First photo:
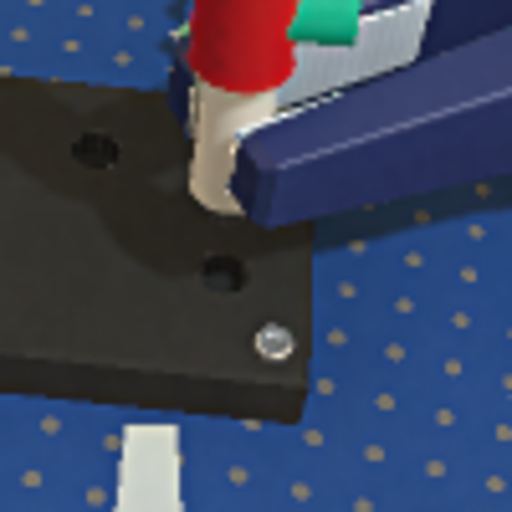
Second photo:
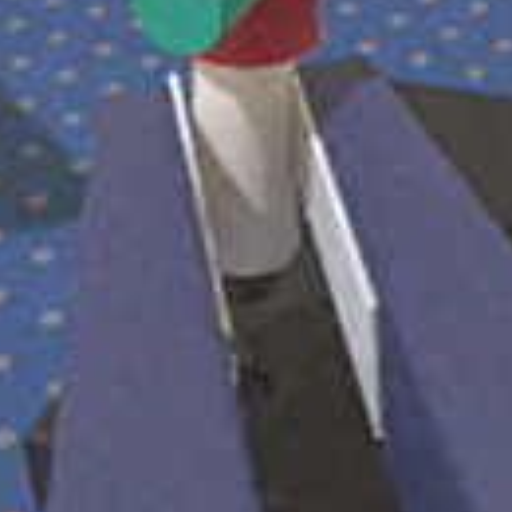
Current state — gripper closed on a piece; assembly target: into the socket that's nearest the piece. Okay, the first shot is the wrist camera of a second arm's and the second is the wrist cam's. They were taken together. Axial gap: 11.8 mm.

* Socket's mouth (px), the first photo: (224, 271)
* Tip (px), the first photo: (226, 210)
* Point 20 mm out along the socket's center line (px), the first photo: (241, 180)
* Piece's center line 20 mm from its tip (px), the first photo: (237, 101)
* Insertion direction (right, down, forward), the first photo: [-0.07, 0.58, 0.81]
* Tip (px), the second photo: (243, 285)
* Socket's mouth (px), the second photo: (237, 385)
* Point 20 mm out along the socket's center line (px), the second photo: (217, 218)
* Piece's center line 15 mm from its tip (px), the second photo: (244, 151)
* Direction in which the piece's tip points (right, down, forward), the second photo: [0.00, 0.88, 0.47]
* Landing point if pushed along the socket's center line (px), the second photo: (254, 380)
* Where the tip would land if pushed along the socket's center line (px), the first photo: (216, 263)

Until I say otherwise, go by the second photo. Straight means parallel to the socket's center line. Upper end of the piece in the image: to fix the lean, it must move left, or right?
left

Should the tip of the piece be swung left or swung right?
It should be swung right.
